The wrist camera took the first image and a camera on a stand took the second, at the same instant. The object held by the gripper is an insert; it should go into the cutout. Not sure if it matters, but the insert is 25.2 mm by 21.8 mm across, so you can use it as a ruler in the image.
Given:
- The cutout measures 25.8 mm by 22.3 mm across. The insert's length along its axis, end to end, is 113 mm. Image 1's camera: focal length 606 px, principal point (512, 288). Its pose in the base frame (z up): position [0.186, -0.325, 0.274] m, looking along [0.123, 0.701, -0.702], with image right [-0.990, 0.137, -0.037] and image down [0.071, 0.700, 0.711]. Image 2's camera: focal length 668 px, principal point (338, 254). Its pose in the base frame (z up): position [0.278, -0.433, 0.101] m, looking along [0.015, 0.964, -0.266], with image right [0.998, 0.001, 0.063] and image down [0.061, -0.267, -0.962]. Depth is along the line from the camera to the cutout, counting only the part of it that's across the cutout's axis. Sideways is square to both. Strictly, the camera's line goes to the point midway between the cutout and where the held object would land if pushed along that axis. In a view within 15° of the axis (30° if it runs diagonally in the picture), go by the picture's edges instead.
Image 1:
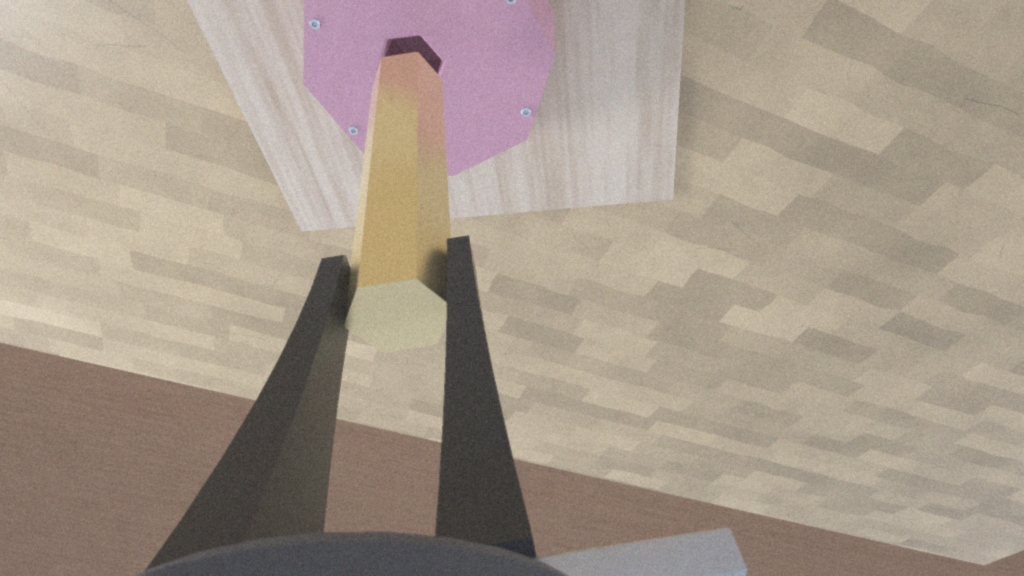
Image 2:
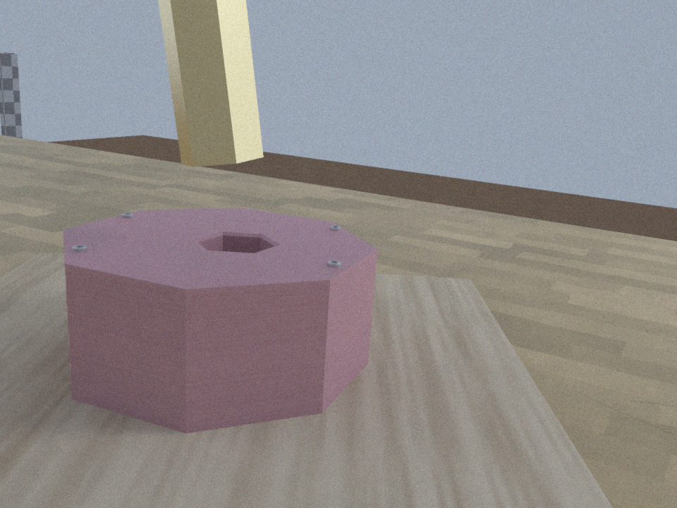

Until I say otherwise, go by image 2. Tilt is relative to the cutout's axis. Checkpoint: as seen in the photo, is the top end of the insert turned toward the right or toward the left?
left

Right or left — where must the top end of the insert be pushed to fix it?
It must be pushed to the right.

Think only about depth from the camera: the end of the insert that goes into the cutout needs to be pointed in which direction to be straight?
Away from the camera

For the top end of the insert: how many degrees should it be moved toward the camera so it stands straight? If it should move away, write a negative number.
+2°

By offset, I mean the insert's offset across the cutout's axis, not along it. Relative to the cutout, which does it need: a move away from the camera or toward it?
away

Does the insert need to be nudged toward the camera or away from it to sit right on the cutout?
Away from it
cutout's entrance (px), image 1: (410, 66)
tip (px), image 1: (406, 84)
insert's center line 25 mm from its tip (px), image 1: (405, 119)
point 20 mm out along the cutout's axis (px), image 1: (402, 90)
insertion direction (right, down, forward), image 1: [0.04, -0.71, 0.70]
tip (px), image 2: (222, 160)
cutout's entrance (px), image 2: (237, 241)
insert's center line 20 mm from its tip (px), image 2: (213, 92)
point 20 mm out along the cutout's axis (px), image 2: (238, 180)
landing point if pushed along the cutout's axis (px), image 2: (220, 245)
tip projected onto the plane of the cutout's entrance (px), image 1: (417, 51)
